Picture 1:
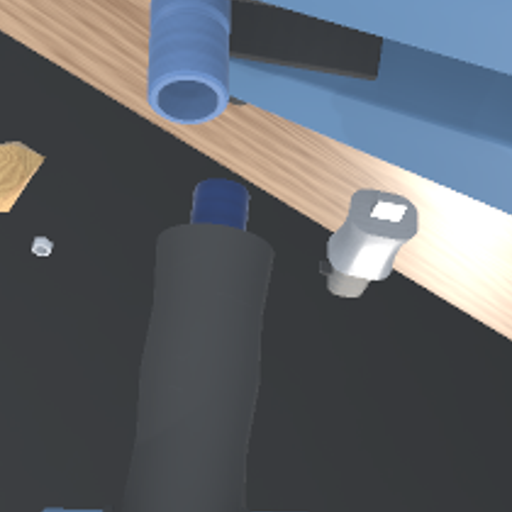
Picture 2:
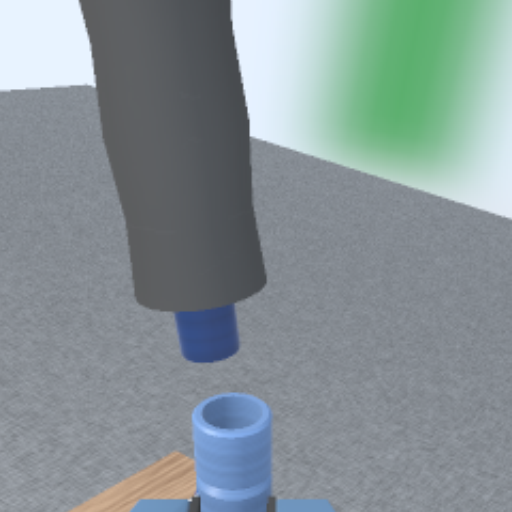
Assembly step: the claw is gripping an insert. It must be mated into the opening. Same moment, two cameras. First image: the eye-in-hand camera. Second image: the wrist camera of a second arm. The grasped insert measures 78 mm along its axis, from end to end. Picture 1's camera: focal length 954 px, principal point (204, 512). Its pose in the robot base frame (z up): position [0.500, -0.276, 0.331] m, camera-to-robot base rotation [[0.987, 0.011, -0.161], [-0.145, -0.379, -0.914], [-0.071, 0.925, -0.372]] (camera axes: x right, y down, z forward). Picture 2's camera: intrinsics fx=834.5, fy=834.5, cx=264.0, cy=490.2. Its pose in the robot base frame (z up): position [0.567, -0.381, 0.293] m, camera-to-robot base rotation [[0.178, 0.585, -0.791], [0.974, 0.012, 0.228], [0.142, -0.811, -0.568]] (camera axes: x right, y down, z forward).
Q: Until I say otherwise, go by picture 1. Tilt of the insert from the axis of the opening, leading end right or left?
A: right
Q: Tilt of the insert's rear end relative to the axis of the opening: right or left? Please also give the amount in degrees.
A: 6° left
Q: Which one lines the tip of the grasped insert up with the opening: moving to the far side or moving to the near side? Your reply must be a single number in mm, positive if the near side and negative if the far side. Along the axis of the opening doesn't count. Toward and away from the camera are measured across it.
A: 2.0
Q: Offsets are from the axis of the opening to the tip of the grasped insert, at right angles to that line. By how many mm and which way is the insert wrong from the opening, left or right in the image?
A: 4.4 mm right
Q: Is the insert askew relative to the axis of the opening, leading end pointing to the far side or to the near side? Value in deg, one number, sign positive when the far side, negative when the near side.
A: -6
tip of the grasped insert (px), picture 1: (222, 191)
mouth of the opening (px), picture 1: (187, 100)
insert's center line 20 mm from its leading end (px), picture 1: (202, 352)
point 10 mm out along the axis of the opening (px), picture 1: (185, 174)
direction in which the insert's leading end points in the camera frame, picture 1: [0.12, -0.98, 0.13]
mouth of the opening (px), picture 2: (232, 412)
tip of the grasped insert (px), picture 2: (211, 350)
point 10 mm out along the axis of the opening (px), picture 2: (230, 339)
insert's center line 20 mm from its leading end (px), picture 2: (181, 160)
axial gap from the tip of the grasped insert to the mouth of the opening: 10.9 mm
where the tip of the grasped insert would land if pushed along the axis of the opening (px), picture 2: (214, 432)
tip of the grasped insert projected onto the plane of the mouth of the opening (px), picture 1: (223, 112)
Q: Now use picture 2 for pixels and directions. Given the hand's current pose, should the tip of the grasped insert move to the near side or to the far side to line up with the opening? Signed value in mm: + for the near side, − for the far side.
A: -4.3
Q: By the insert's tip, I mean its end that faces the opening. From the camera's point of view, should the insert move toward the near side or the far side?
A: Toward the far side.
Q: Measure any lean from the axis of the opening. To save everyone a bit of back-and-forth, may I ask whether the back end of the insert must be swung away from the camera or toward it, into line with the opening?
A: Toward
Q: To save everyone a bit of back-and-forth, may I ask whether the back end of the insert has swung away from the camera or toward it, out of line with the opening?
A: Away
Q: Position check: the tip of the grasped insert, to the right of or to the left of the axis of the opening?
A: left
